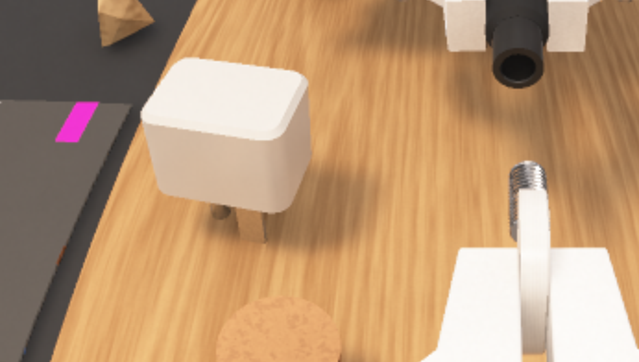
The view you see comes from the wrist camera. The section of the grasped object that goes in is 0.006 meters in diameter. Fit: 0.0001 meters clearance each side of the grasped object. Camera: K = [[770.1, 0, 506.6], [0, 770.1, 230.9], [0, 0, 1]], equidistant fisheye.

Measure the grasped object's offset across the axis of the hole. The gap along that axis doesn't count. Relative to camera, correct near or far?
Far
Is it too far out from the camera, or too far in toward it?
Too far in toward the camera, 0.8 mm.
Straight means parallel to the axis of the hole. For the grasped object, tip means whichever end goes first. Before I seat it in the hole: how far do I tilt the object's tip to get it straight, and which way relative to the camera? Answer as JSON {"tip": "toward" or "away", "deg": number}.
{"tip": "toward", "deg": 6.4}
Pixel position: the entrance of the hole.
(518, 68)
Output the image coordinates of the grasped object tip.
(527, 175)
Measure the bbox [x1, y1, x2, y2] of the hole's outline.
[501, 55, 535, 81]
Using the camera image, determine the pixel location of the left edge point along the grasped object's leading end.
(508, 175)
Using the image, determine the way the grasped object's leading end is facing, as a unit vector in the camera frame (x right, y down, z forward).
[-0.01, -0.69, 0.73]
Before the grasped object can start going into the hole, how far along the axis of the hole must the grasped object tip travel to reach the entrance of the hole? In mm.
28.2 mm
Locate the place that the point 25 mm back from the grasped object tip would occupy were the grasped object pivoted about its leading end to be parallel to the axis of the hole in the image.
(531, 307)
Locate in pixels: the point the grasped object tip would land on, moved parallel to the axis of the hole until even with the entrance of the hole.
(523, 64)
